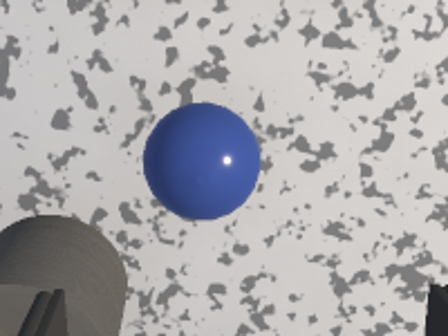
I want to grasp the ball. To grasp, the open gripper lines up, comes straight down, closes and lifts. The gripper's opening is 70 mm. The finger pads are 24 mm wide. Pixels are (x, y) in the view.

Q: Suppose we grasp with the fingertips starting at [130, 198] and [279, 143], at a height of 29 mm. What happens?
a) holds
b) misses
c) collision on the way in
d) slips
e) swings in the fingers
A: a
